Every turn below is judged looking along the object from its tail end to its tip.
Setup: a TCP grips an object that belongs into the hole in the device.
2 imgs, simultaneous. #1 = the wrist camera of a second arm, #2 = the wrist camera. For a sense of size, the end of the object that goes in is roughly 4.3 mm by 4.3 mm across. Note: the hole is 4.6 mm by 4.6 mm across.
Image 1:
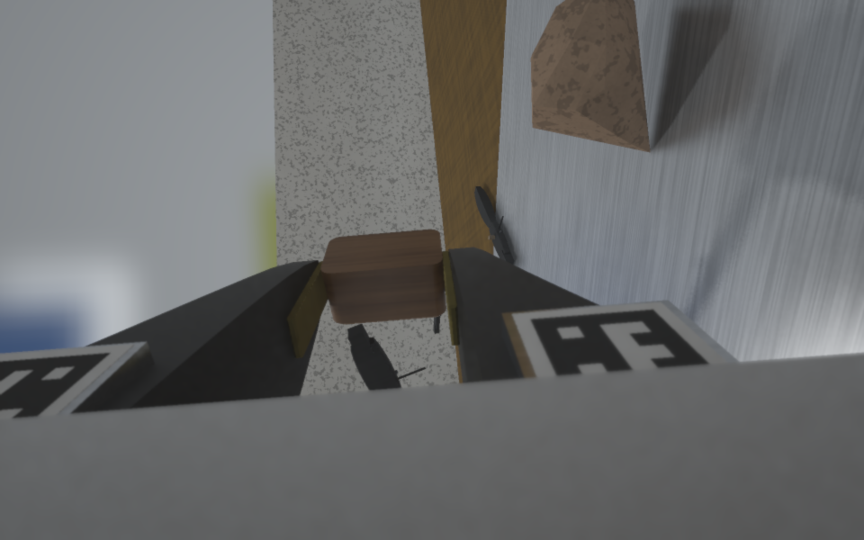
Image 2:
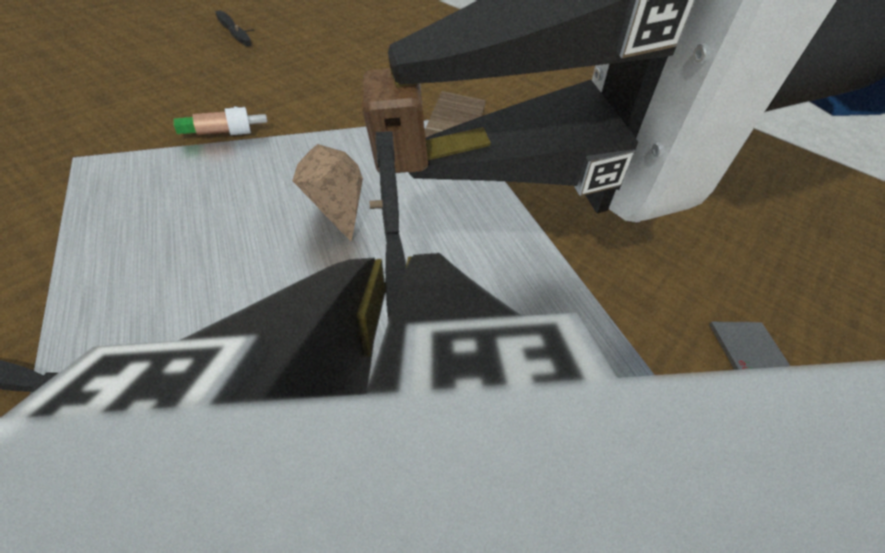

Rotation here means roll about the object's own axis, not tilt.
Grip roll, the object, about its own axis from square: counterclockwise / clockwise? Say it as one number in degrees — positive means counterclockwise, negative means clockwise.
-10

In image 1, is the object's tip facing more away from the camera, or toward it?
toward

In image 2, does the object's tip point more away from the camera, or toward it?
away
